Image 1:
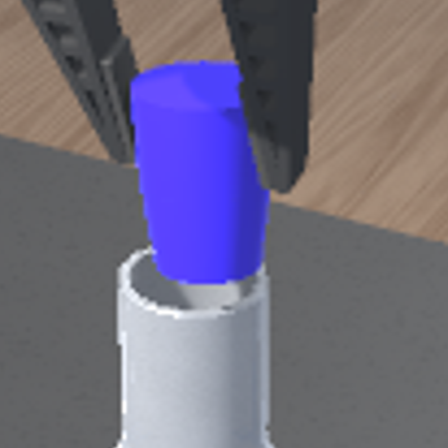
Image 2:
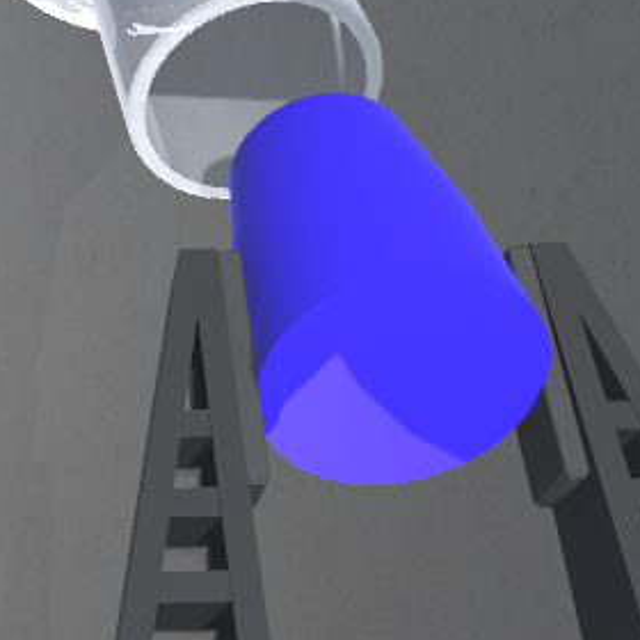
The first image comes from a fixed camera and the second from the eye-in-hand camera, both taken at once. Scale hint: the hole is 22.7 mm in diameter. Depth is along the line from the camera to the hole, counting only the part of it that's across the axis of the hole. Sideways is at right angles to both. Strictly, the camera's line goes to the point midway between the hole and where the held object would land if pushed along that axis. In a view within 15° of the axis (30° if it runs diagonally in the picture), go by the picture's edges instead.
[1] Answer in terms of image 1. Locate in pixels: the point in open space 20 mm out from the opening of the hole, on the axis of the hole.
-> [192, 172]

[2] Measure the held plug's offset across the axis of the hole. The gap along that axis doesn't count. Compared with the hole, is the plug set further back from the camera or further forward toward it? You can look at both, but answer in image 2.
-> Further back

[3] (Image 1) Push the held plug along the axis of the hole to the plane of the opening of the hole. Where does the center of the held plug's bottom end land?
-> [209, 296]

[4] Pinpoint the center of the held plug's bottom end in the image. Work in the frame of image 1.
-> [209, 263]

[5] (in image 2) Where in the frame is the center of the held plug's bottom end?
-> [319, 172]

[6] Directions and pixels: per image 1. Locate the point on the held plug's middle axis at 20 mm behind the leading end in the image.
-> [204, 150]

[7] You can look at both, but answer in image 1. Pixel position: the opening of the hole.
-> [193, 276]

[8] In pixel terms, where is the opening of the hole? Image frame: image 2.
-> [255, 100]

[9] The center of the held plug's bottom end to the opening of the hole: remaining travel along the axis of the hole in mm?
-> 6.5 mm

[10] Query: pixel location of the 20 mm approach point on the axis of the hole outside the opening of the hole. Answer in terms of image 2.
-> [310, 229]

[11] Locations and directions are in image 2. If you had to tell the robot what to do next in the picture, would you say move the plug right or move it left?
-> I'd say move it left.

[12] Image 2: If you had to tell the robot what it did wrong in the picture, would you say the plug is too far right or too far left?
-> I'd say it's too far right.

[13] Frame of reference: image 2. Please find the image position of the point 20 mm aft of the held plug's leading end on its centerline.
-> [368, 297]

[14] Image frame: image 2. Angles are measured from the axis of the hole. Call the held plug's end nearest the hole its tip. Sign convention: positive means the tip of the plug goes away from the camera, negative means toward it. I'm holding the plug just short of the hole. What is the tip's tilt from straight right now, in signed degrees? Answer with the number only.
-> 7

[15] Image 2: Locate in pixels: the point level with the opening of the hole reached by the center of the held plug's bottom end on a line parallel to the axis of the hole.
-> [302, 133]

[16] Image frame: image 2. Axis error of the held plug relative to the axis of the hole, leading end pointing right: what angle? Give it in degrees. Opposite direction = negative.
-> 2

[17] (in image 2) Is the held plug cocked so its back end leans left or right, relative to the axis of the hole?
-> left
